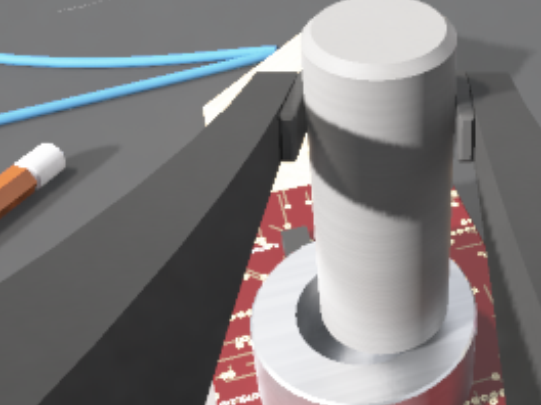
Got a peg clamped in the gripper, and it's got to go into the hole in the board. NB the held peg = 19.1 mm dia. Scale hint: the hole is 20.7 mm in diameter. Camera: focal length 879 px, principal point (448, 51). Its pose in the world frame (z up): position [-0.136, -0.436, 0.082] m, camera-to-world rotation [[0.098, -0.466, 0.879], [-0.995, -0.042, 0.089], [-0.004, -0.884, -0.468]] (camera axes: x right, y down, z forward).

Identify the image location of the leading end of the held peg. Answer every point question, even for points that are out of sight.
(384, 308)
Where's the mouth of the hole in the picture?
(364, 307)
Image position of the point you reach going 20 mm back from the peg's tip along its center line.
(382, 208)
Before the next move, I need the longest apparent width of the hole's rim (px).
137
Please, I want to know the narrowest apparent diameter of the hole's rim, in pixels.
106
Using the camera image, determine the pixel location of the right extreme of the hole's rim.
(432, 303)
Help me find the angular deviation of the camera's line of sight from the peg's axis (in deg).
42
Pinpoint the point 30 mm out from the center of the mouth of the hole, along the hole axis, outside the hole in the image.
(358, 153)
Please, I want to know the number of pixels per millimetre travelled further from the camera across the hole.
5.2
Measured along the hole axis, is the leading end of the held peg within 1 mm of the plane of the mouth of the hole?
Yes
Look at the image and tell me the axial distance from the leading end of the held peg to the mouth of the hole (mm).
0
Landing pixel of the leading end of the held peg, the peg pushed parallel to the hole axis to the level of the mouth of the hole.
(384, 309)
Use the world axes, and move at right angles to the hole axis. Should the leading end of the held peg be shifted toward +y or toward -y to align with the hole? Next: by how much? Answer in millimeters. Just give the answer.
3 mm +y
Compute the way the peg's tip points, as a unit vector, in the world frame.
[0.07, 0.04, -1.00]
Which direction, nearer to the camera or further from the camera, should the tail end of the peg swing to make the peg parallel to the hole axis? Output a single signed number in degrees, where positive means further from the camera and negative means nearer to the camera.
0
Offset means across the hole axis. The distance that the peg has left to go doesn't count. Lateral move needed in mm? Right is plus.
-3 mm
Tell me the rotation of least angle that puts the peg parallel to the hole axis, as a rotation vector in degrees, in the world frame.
[0, 0, 0]
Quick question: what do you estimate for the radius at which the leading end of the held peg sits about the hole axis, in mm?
3
